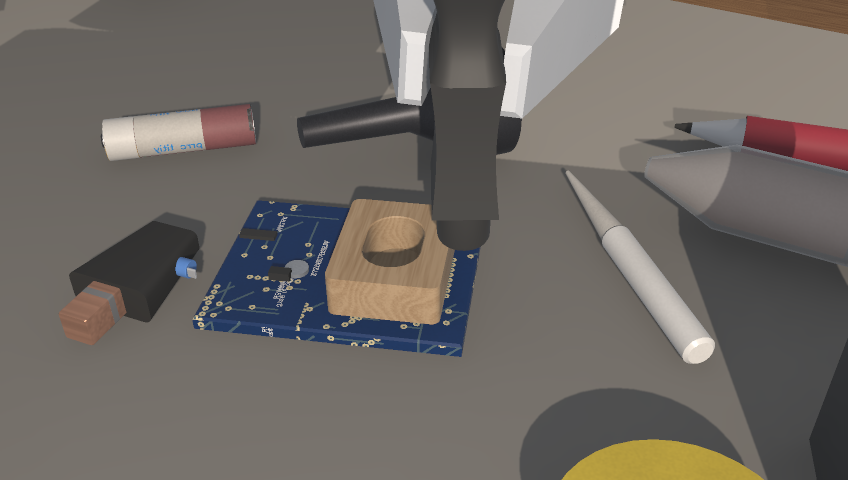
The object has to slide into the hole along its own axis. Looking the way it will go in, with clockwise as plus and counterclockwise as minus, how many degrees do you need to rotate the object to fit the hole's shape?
+9°
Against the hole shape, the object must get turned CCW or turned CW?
CW
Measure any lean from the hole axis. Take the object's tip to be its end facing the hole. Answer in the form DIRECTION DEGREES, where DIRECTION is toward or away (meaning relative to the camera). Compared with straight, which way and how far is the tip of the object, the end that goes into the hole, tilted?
away 3
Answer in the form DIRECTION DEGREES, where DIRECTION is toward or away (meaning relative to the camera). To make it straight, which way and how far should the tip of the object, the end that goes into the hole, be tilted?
toward 3
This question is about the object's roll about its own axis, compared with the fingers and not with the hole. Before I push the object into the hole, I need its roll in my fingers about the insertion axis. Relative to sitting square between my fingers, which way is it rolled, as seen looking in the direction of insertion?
Counterclockwise
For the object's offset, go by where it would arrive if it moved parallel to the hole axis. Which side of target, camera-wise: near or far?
Near.
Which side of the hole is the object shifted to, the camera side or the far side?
The camera side, 15 mm.
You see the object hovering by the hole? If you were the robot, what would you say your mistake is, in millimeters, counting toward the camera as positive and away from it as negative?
+15 mm
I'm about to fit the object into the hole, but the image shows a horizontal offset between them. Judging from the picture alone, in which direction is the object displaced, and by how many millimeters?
Right, 18 mm.
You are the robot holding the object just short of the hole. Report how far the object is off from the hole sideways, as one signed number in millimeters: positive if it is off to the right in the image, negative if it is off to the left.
+18 mm
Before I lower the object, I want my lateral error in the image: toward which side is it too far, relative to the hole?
The right.
